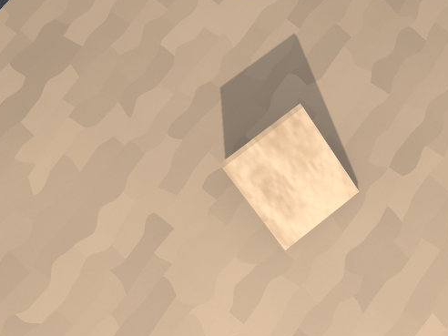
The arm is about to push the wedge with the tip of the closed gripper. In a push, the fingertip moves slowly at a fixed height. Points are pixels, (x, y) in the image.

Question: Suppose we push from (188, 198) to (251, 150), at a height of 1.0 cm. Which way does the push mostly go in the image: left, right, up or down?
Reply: right

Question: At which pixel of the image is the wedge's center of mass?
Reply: (284, 169)

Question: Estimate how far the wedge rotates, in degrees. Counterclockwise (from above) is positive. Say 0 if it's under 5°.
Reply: -36
